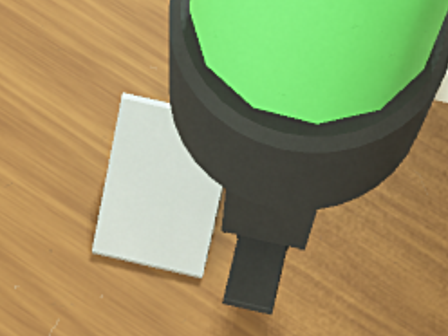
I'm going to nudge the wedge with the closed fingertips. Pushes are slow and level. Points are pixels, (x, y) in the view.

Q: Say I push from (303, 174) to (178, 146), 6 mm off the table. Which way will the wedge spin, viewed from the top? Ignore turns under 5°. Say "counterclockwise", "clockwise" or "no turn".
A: counterclockwise
